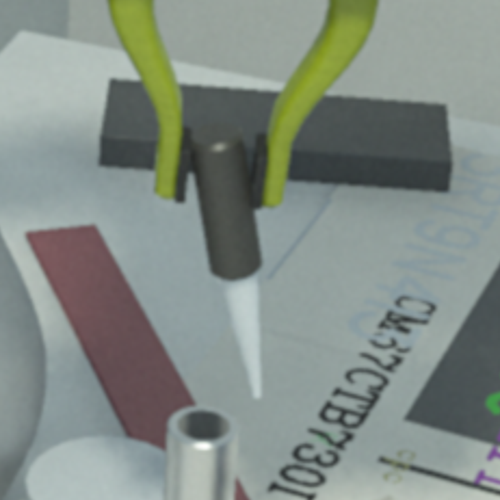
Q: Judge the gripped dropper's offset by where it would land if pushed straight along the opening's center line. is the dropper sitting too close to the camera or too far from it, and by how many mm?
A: too far from the camera, 8.7 mm

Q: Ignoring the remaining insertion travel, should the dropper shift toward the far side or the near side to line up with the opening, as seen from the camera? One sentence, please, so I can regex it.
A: It should shift toward the near side.

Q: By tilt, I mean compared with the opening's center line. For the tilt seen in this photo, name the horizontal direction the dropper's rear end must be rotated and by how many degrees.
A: Right, 11.7°

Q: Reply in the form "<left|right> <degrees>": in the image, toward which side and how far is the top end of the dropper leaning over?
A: left 11.7

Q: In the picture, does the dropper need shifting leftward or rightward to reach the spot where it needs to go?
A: It needs shifting leftward.

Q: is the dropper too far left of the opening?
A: no

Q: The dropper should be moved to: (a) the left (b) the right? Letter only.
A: a
